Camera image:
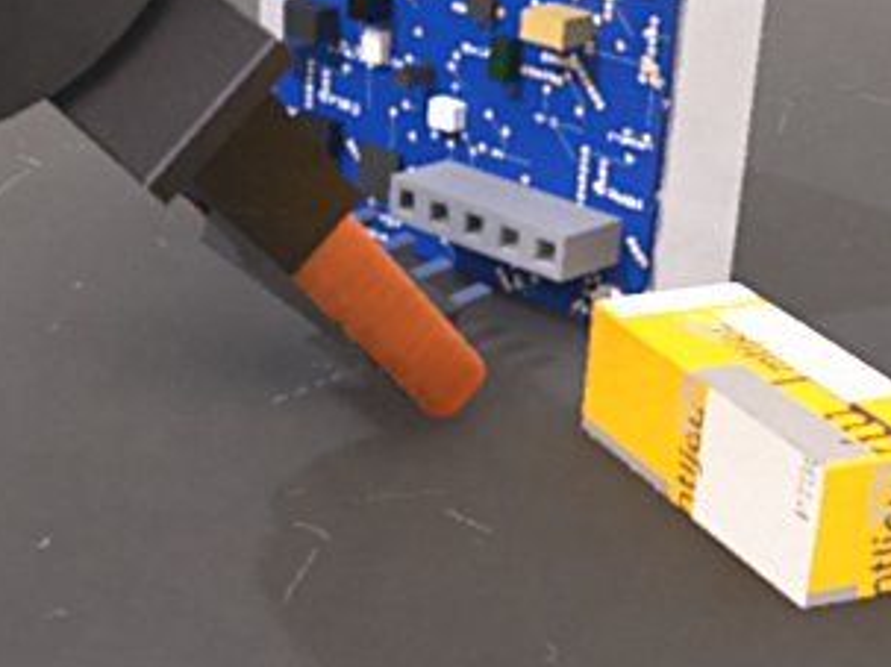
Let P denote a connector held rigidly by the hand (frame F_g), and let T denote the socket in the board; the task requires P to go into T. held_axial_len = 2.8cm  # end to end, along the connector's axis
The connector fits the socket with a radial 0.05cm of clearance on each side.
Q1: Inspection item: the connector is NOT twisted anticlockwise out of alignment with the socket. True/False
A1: True
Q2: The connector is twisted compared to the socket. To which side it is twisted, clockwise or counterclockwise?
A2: Clockwise
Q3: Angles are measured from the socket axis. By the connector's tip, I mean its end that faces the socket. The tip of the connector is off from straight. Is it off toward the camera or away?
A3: away
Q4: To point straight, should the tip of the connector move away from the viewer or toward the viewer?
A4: toward
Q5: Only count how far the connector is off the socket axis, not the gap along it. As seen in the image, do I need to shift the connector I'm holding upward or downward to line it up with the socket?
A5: downward
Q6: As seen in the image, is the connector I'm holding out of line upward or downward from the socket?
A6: upward
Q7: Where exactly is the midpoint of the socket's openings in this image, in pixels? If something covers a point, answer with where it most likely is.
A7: (473, 226)
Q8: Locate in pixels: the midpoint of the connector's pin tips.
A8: (409, 241)
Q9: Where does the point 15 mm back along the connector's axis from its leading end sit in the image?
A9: (350, 264)
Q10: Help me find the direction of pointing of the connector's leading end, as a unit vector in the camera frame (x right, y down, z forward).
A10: [0.67, -0.33, 0.66]
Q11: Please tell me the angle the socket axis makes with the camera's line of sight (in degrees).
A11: 46
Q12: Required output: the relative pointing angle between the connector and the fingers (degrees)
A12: 41
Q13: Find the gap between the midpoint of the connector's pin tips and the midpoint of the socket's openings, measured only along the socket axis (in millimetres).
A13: 15
